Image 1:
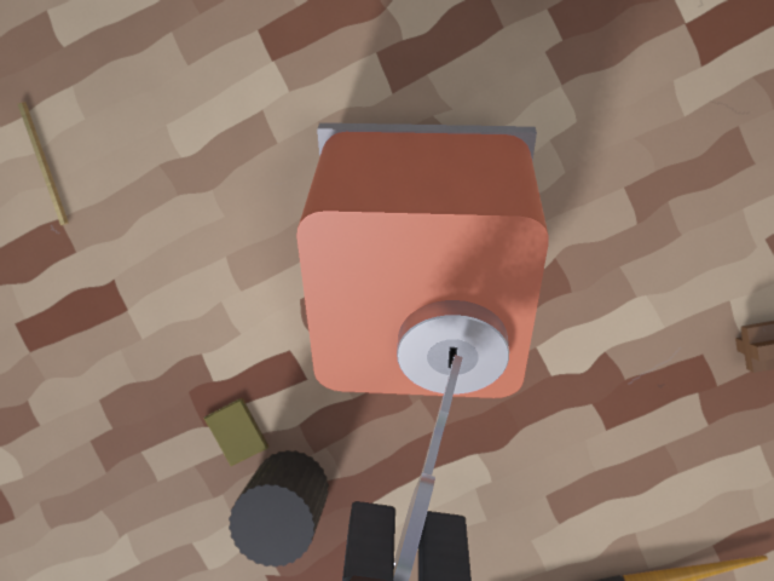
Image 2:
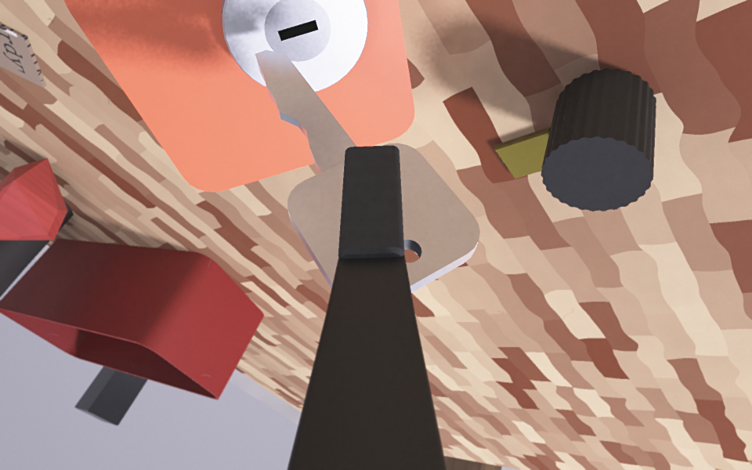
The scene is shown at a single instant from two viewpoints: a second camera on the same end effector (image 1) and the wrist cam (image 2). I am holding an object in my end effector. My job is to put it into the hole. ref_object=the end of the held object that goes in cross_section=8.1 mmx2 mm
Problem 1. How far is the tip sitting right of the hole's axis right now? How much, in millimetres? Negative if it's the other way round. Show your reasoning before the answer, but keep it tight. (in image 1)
Tip at (458,357), hole at (452,357)
Gap along the axis ≈ 8.1 mm
Pushed straight in, it lands at (457,335)
Its miss has a component of 5.5 px right
Scale that way ≈ 3.72 px/mm
Offset = 5.5 / 3.72 = 1.5 mm
Final answer: 1.5
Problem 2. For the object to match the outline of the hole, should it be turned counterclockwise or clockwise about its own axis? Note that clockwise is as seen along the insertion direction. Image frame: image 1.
counterclockwise
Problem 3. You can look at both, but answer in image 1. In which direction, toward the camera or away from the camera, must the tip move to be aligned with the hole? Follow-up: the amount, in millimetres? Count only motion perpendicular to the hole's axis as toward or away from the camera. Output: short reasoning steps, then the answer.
Image 1: tip at (458,357), hole at (452,357)
Image 2: tip at (261,56), hole at (298,30)
Let g be the gap along the axis, d the offset away from image 1's camera, and s the offset to the right in image 1
s ≈ 1.5 mm
In image 1 it looks 0.1 mm out along the axis: 0.72 g + 0.69 d = 0.1
In image 2 it looks -8.4 mm across the axis (right is positive): 0.99 d - 0.14 s = -8.4
Solving: g = 8.1 mm, d = -8.3 mm
Final answer: away, 8.3 mm
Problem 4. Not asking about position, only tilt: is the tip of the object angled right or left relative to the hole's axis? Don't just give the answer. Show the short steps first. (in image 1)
Tip at (458,357)
50 mm back along its center line: (404,557)
If it were straight, that would be at (462,542)
The difference has a component of 61.1 px left
At about 4.86 px/mm, that's 61.1 / 4.86 = 12.6 mm
Its back end leans asin(12.6 / 50) = 15° that way, so its tip points right
Final answer: right
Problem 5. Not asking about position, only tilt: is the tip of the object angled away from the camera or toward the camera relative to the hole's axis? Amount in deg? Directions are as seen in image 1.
toward, 16°
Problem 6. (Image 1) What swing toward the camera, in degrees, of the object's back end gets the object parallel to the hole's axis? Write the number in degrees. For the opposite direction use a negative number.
16
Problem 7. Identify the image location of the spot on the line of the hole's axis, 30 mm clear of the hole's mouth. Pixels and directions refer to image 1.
(453,448)
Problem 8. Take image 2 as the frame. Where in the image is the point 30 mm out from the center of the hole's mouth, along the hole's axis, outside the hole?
(317,108)
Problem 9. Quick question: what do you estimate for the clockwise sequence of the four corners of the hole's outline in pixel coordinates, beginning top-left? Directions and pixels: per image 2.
(277,31), (315,19), (318,29), (281,41)
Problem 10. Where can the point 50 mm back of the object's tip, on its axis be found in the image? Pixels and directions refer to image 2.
(396,240)
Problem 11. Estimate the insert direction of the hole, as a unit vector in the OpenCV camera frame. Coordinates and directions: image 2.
[-0.22, -0.72, 0.65]
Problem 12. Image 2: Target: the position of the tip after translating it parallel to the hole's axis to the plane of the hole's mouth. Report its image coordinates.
(259,37)
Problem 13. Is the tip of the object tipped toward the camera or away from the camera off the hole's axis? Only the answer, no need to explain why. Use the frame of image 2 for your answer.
toward
